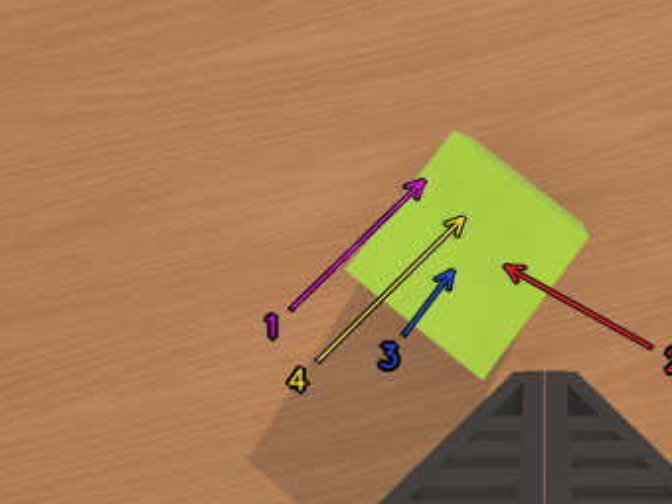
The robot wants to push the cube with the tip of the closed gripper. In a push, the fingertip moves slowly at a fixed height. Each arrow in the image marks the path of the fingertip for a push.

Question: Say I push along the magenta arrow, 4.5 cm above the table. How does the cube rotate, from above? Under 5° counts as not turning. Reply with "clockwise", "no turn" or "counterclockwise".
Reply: clockwise
